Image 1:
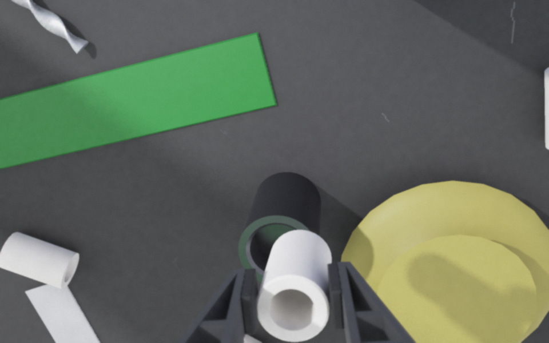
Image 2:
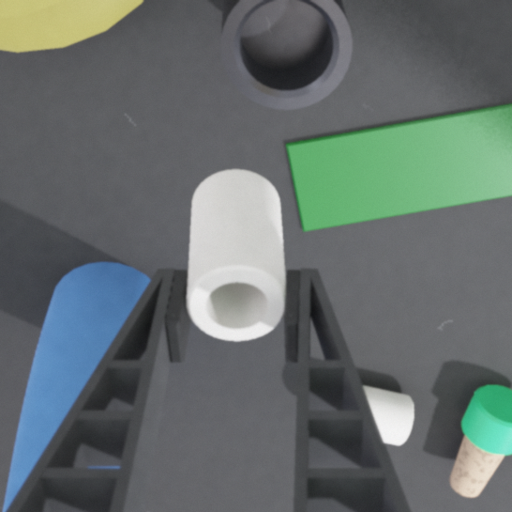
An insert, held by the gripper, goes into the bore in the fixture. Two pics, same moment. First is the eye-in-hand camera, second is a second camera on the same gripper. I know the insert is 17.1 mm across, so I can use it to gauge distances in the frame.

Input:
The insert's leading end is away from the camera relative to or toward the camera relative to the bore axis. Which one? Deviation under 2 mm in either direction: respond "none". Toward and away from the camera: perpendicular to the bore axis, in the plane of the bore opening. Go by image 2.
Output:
Away

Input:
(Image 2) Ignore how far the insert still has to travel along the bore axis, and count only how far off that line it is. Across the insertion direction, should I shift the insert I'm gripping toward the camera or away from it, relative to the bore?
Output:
I should shift it toward the camera.

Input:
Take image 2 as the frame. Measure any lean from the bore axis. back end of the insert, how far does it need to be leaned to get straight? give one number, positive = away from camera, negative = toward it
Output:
-6°
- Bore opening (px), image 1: (278, 252)
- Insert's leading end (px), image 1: (300, 258)
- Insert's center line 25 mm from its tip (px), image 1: (293, 301)
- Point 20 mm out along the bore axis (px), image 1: (272, 281)
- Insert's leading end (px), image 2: (236, 206)
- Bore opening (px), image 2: (286, 48)
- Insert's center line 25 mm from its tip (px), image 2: (237, 289)
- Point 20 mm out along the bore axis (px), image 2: (290, 83)
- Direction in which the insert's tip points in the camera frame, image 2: [-0.08, -0.64, 0.76]
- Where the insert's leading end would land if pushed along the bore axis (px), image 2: (237, 125)
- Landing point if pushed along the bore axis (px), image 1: (307, 204)
